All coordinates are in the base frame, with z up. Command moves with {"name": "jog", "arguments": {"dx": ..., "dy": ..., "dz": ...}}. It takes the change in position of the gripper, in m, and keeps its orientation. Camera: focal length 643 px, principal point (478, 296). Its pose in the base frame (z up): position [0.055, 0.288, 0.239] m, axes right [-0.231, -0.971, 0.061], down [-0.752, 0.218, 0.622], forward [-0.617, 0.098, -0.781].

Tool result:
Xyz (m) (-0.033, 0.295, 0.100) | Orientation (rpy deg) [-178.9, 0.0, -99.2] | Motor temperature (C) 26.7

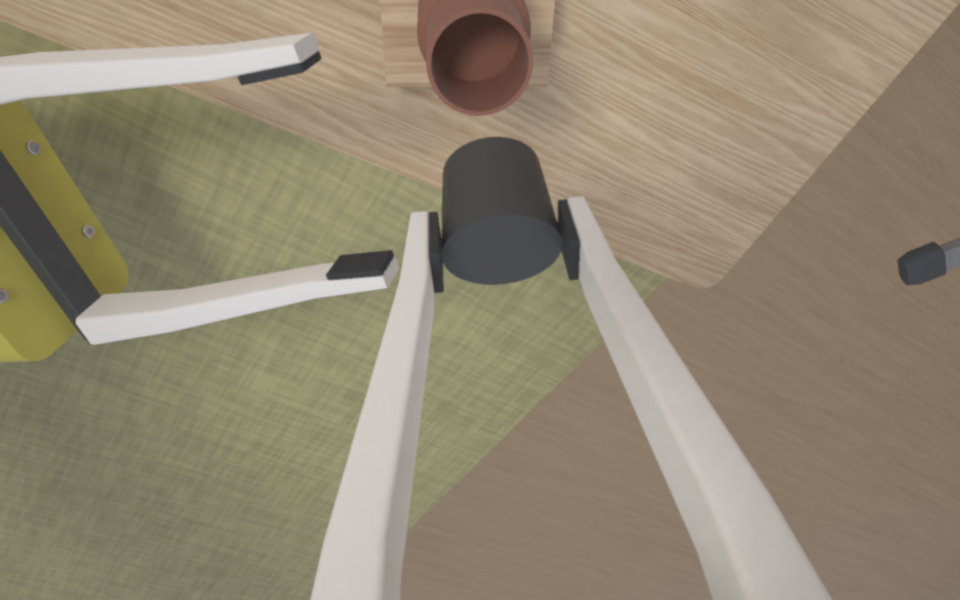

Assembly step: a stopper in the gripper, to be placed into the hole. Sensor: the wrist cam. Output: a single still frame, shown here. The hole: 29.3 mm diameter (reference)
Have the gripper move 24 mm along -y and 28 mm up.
{"name": "jog", "arguments": {"dx": 0.000, "dy": -0.024, "dz": 0.028}}
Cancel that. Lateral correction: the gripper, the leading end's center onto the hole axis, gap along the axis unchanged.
{"name": "jog", "arguments": {"dx": 0.016, "dy": -0.003, "dz": 0.000}}
